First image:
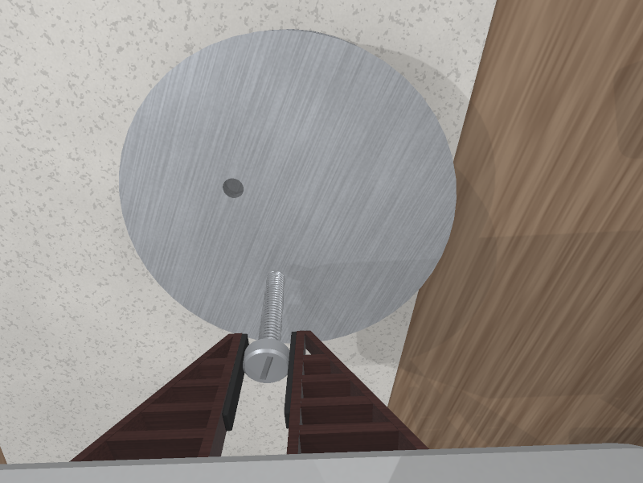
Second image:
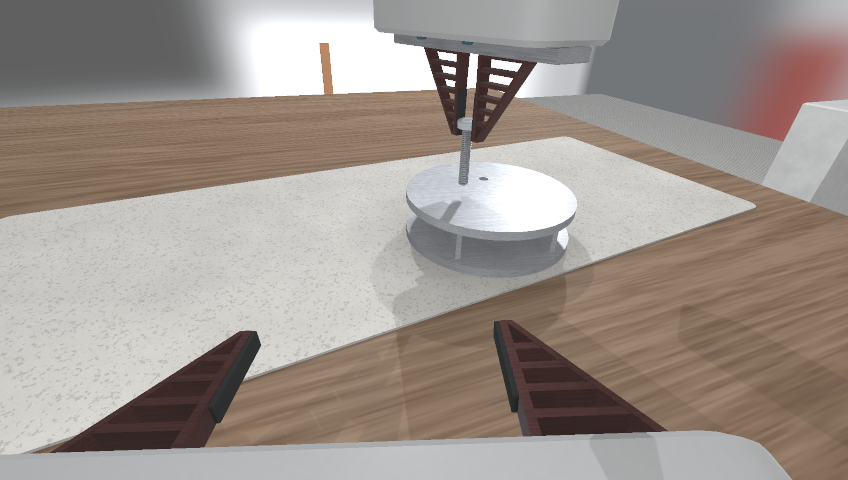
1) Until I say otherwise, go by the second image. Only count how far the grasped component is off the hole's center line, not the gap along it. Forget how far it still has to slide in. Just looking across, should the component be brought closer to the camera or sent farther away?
farther away
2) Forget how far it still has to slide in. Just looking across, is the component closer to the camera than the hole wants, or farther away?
closer
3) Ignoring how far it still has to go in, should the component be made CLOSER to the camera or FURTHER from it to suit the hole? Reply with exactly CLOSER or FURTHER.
FURTHER
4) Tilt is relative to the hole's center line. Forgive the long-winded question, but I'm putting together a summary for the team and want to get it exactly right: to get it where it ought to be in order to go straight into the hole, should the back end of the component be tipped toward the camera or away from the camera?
Away
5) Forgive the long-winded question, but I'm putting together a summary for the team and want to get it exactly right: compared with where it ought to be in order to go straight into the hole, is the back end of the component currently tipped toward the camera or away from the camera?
Toward
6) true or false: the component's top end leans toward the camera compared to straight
true
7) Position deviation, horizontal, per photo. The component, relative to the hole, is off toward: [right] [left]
Left
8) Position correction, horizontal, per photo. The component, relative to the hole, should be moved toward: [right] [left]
Right
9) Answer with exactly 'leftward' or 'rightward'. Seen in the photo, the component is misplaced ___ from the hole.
leftward
